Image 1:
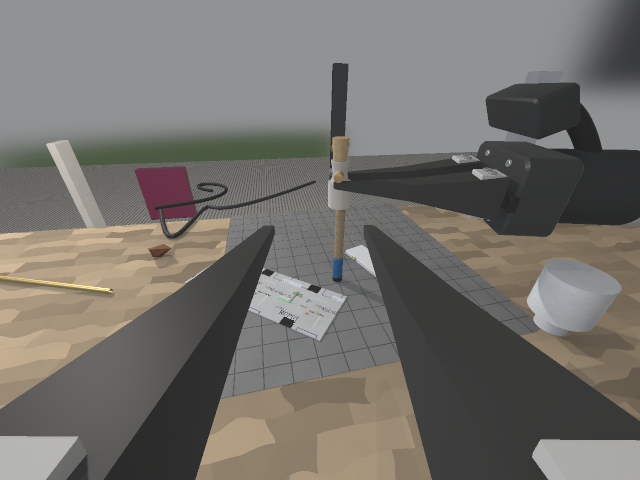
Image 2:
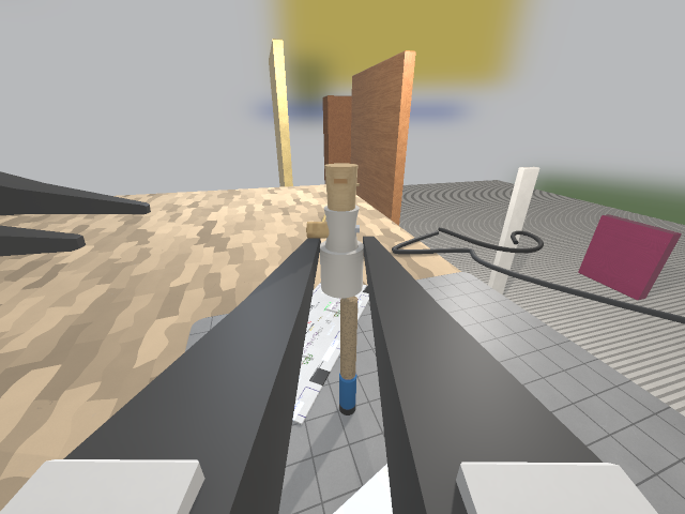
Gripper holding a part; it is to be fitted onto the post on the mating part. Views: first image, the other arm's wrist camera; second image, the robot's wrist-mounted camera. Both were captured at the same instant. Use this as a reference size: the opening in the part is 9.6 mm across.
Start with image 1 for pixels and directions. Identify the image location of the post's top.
(340, 209)
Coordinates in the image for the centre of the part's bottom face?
(339, 205)
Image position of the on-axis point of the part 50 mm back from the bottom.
(340, 148)
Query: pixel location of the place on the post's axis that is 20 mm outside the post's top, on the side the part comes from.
(341, 188)
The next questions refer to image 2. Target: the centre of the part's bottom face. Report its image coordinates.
(341, 287)
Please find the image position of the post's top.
(349, 298)
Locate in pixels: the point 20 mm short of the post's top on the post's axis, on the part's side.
(349, 262)
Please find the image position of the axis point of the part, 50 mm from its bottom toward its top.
(341, 185)
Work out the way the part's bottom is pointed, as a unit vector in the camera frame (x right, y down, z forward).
[0.00, 0.91, 0.40]
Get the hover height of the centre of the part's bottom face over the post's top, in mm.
5.5 mm
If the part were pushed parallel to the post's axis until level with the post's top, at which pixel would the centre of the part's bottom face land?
(341, 296)
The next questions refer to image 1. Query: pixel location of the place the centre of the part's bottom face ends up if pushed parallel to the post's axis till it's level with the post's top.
(338, 211)
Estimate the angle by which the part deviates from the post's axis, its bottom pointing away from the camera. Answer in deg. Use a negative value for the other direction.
0
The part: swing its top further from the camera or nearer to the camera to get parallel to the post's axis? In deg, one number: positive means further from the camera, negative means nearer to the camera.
0
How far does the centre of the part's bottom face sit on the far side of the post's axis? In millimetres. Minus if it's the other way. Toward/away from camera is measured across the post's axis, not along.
-3.7
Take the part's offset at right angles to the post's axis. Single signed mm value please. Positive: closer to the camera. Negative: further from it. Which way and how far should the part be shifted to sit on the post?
-3.7
